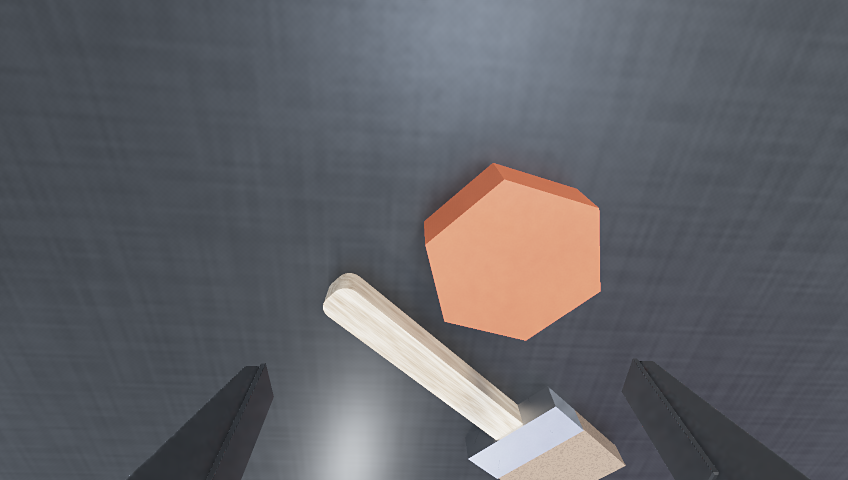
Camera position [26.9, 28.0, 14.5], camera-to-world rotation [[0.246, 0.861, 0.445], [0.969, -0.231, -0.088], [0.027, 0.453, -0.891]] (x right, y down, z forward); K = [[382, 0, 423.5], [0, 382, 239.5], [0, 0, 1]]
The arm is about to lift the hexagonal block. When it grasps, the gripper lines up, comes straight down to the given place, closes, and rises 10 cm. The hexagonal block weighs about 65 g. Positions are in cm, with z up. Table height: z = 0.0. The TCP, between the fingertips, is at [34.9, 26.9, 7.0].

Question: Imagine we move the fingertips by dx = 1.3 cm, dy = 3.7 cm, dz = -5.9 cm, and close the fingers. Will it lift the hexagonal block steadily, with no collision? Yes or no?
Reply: Yes
